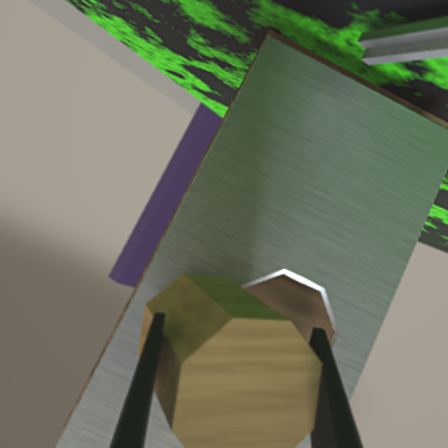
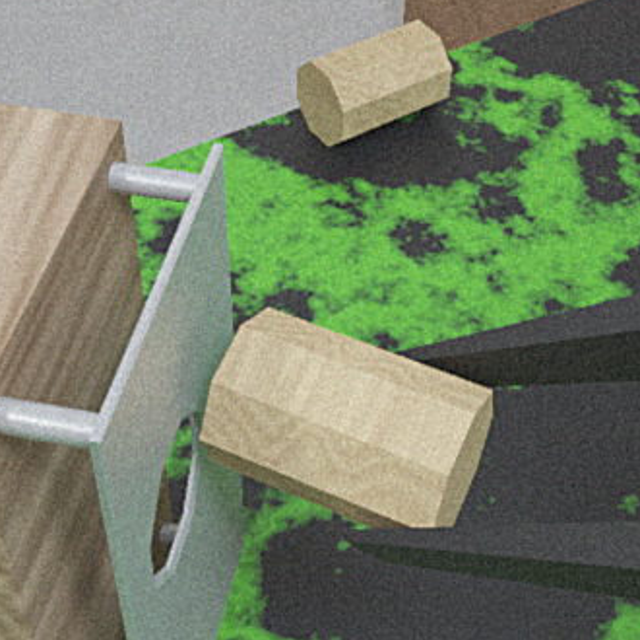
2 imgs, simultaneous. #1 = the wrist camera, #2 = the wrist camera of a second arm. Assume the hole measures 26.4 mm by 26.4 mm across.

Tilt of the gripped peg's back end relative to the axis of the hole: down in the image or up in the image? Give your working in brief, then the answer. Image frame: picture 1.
Tip at (196, 330)
30 mm back along its center line: (232, 373)
If it were straight, that would be at (197, 360)
The difference has a component of 16.0 px down in the image
At about 5.53 px/mm, that's 16.0 / 5.53 = 2.9 mm
Its back end leans asin(2.9 / 30) = 6° that way, so its tip points up in the image
Answer: down
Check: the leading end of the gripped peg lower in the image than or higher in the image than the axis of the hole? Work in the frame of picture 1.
higher
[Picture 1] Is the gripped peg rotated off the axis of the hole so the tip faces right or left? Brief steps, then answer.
Tip at (196, 330)
30 mm back along its center line: (232, 373)
If it were straight, that would be at (197, 360)
The difference has a component of 35.7 px right
At about 5.33 px/mm, that's 35.7 / 5.33 = 6.7 mm
Its back end leans asin(6.7 / 30) = 13° that way, so its tip points left
Answer: left
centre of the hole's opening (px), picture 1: (280, 330)
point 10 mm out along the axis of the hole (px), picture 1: (286, 338)
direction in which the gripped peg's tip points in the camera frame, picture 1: [-0.39, 0.04, 0.92]
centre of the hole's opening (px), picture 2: (178, 497)
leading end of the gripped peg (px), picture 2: (240, 384)
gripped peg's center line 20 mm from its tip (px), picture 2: (345, 425)
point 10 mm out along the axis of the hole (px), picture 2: (236, 507)
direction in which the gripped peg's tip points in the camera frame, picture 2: [-0.90, -0.32, 0.28]
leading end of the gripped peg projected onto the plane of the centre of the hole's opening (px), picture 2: (207, 378)
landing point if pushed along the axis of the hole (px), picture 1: (196, 325)
